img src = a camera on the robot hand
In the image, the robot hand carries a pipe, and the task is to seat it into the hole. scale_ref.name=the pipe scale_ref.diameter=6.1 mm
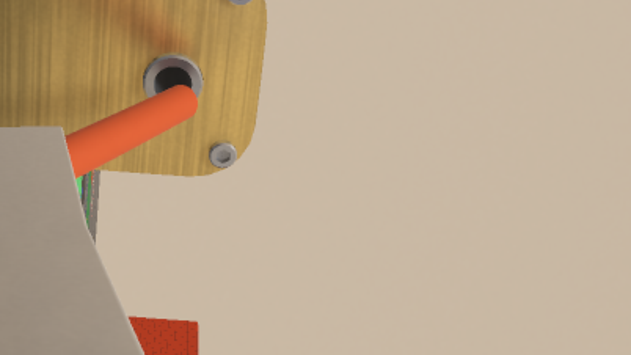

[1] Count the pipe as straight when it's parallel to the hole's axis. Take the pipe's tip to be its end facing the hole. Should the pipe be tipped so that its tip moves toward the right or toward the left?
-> Its tip should move toward the left.

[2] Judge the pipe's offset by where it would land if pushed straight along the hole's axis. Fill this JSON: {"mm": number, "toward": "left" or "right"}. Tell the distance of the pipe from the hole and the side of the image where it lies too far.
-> {"mm": 1.5, "toward": "right"}

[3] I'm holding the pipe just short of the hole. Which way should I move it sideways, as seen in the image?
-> Left.

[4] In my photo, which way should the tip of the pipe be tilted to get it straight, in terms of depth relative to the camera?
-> Toward the camera

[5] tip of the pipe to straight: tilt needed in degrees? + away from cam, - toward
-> -9.4°

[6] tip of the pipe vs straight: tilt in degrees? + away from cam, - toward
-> +9.4°
